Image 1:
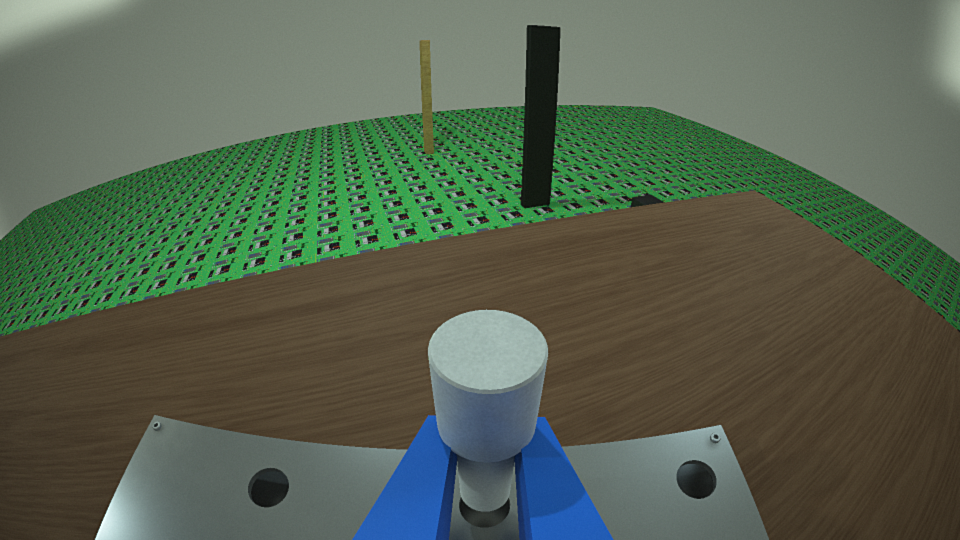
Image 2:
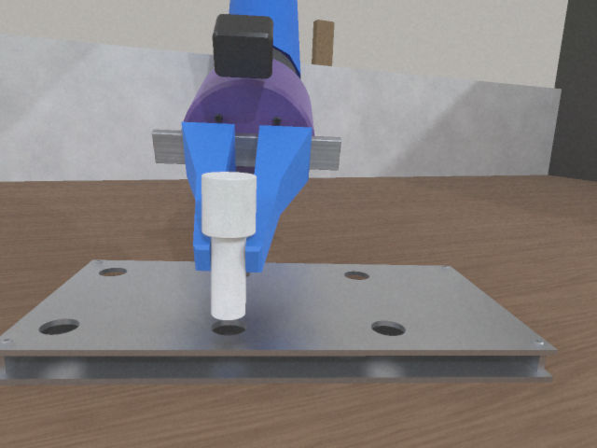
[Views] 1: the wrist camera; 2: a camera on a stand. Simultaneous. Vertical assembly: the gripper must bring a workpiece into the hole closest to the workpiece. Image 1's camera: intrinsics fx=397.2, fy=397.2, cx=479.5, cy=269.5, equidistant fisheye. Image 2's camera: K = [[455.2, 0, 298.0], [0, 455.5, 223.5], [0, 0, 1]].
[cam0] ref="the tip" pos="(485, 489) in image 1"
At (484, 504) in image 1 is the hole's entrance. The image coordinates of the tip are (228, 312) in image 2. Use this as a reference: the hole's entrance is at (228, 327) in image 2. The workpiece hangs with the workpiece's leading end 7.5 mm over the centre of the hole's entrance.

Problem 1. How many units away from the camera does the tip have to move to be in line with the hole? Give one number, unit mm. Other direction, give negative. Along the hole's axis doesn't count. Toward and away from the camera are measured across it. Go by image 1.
-2
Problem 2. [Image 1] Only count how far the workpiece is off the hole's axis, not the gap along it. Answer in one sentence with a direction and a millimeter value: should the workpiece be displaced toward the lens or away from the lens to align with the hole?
It should be displaced 2 mm toward the lens.
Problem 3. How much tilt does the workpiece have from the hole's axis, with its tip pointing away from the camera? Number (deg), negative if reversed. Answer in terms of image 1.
-0.3
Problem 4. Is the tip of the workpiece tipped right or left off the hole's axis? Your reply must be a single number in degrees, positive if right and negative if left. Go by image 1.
-0.1
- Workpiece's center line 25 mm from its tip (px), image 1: (486, 446)
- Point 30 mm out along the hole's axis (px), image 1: (485, 458)
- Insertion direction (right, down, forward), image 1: [0.00, 0.84, 0.55]
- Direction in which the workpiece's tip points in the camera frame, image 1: [0.00, 0.84, 0.54]
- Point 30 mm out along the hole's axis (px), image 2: (229, 261)
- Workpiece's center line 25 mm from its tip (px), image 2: (228, 257)
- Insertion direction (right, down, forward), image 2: [-0.04, 0.97, 0.22]
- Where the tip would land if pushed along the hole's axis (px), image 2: (228, 329)
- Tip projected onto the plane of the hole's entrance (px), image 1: (484, 499)
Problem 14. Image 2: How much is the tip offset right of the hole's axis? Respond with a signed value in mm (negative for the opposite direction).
0
